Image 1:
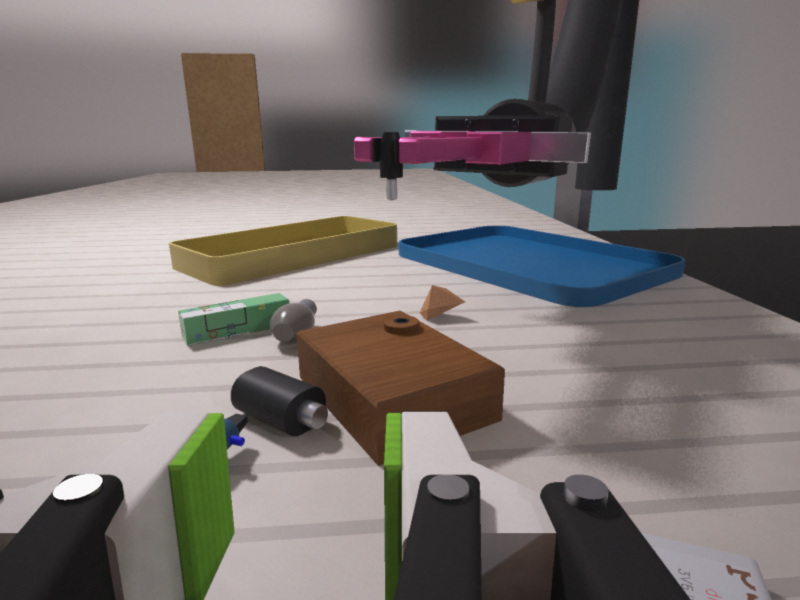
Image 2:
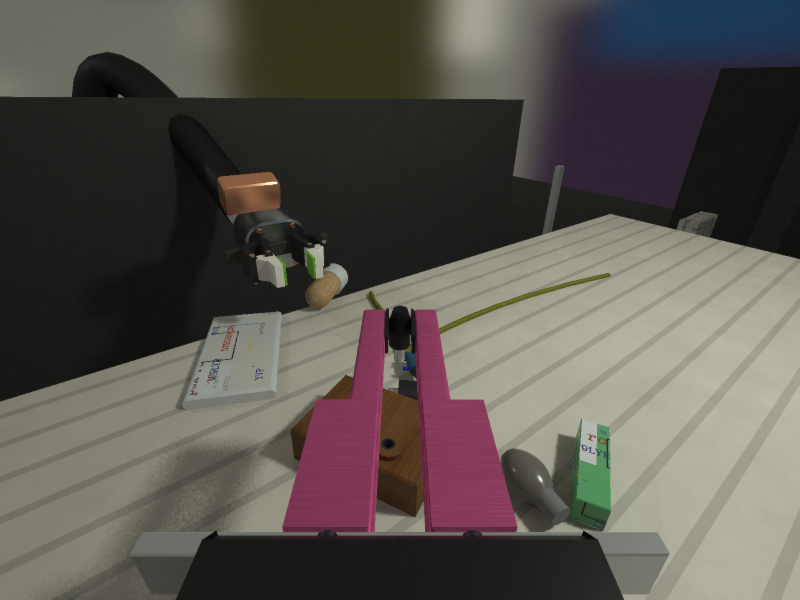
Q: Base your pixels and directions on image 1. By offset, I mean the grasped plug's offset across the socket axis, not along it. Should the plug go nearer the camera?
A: Yes

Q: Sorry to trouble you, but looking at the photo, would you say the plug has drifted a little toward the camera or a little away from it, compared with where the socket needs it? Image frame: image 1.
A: away

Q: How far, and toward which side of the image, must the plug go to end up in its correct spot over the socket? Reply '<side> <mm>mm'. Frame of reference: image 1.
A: right 4mm

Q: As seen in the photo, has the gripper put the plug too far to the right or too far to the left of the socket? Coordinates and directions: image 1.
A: It has put it too far to the left.
